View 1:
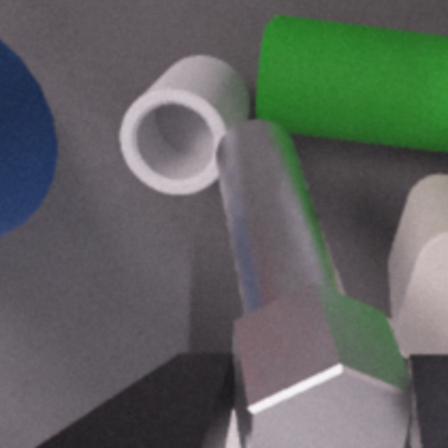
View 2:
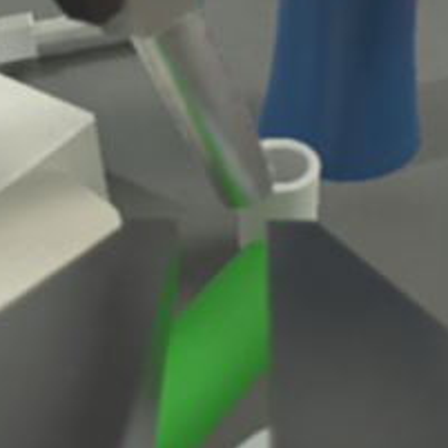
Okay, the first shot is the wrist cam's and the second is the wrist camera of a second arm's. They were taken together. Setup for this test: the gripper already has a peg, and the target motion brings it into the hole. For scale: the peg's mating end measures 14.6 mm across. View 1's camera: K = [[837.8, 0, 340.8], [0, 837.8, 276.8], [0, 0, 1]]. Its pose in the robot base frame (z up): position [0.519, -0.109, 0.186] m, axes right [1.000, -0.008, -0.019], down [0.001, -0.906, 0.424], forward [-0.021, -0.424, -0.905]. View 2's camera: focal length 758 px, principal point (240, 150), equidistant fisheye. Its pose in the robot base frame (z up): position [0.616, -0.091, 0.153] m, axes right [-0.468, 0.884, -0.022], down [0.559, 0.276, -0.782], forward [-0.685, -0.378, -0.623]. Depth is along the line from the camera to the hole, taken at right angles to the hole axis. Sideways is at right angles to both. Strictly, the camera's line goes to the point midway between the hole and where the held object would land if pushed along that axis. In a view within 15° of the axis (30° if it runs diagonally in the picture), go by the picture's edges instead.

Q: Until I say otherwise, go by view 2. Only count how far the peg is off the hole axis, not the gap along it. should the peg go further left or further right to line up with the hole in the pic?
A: further right

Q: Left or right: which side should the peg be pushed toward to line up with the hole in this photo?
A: right

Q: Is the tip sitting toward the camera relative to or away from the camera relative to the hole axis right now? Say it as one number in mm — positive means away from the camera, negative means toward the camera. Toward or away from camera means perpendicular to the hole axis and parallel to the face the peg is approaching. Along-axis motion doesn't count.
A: -13.6

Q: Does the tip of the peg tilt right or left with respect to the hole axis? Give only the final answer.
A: Right

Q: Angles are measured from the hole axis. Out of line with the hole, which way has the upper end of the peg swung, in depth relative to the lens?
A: Toward the lens

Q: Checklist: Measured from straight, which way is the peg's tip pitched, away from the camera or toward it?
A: The tip is pitched 6.2° away from the camera.
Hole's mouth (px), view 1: (174, 143)
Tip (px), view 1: (255, 155)
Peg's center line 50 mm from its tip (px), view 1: (303, 335)
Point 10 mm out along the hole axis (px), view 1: (163, 159)
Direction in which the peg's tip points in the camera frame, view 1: [-0.21, -0.60, 0.77]
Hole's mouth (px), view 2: (278, 163)
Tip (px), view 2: (245, 184)
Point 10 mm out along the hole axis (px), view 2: (278, 131)
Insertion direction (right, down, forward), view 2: [0.02, 0.78, 0.62]
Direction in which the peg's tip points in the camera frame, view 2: [0.32, 0.68, 0.66]
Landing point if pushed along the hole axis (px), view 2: (245, 199)
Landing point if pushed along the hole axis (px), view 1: (258, 148)

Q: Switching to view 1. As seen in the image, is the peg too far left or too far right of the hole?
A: Too far right

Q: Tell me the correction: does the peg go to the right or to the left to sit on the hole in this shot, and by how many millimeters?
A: To the left, 13.9 millimeters
